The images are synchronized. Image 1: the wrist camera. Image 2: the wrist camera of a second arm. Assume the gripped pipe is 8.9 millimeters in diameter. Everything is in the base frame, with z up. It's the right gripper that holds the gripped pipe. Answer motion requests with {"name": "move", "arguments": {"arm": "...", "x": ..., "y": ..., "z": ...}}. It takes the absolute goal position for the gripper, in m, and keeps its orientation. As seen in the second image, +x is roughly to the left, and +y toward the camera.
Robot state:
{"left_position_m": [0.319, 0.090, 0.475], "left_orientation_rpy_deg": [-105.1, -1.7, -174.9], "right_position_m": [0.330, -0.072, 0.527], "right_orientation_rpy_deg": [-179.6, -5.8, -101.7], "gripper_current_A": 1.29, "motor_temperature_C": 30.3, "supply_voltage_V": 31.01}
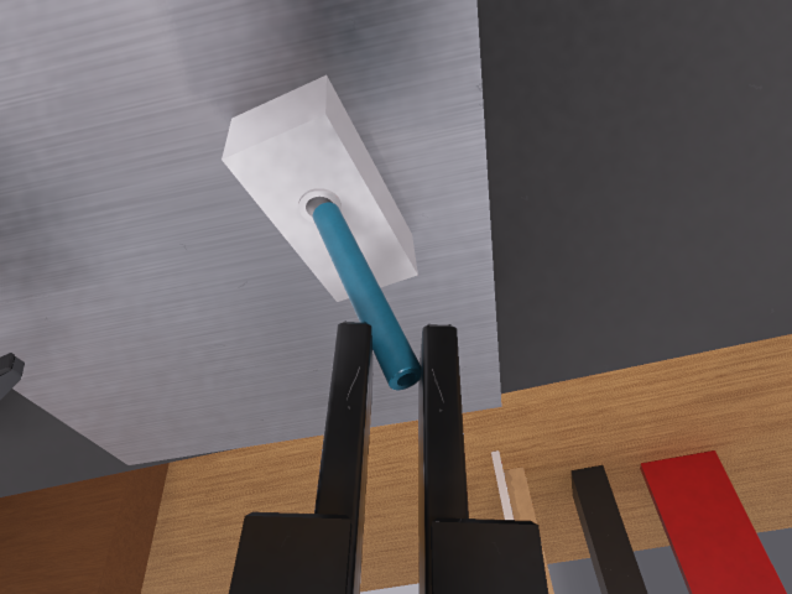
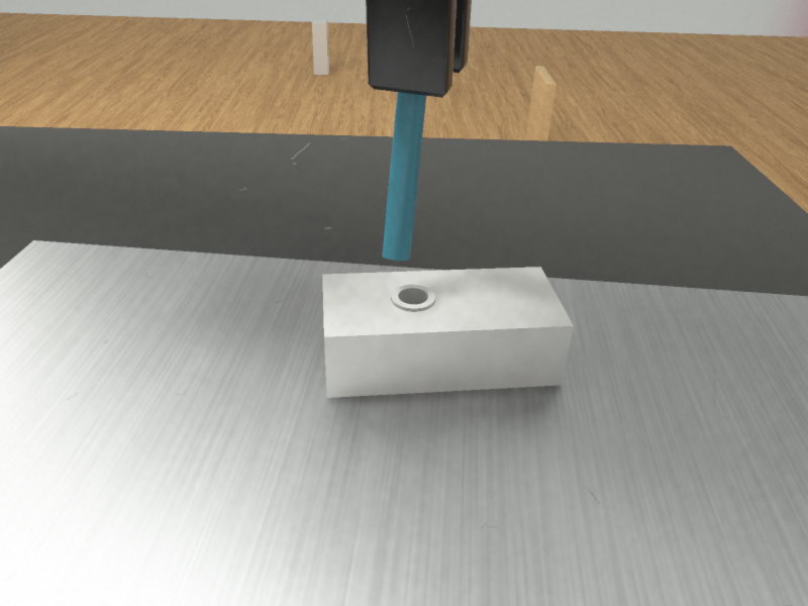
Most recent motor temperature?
30.3 C
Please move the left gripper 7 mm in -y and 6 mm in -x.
{"name": "move", "arguments": {"arm": "left", "x": 0.313, "y": 0.083, "z": 0.475}}
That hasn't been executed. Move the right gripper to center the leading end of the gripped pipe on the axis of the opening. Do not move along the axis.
{"name": "move", "arguments": {"arm": "right", "x": 0.324, "y": -0.068, "z": 0.527}}
